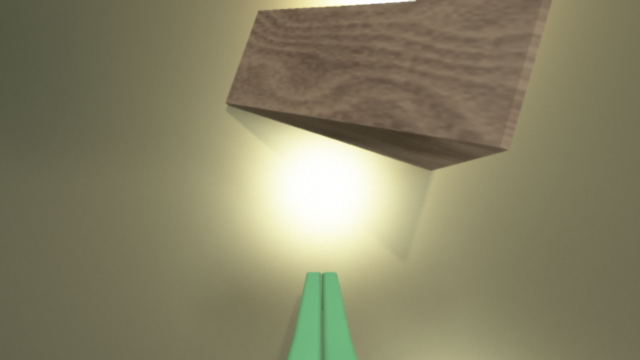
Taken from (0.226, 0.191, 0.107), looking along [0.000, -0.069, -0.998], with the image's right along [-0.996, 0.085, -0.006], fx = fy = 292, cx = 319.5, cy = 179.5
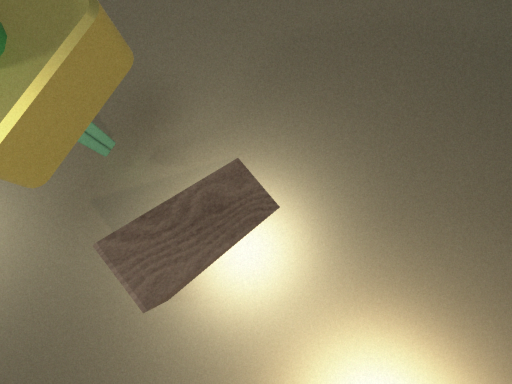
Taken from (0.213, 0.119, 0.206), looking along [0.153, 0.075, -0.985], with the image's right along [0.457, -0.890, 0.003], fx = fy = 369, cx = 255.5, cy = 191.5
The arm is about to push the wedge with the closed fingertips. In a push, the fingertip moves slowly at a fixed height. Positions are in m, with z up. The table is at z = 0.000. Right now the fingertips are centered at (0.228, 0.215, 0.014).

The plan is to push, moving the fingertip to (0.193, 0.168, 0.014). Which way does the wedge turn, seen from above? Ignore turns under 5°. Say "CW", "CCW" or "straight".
CCW
